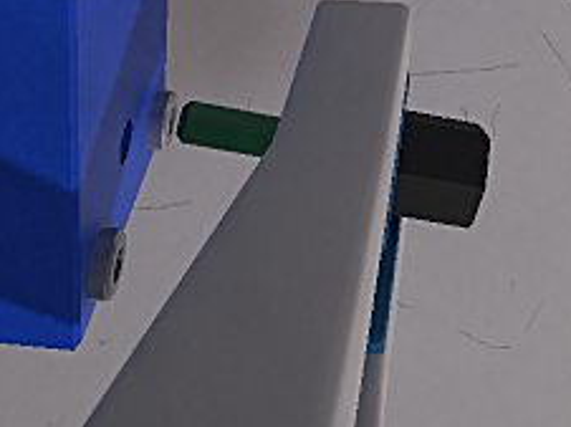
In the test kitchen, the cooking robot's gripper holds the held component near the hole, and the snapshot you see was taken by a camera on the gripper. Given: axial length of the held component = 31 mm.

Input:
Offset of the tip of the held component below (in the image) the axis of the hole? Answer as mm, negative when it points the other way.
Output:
-3

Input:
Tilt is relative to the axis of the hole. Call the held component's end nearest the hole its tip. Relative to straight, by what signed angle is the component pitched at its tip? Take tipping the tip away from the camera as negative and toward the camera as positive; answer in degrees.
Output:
+6.6°

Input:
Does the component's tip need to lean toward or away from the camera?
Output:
It needs to lean away from the camera.

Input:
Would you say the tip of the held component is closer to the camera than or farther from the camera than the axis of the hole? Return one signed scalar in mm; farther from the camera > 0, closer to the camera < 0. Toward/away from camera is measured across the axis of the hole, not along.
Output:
-2

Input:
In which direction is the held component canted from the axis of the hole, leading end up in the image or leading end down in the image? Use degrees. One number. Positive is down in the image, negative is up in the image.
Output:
-3.9
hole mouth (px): (125, 142)
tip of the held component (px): (179, 120)
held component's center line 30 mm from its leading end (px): (467, 173)
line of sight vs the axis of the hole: 78.6 degrees

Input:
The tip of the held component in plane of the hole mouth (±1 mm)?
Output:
no
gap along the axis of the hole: 5 mm
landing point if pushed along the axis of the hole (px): (127, 114)
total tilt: 7.7 degrees
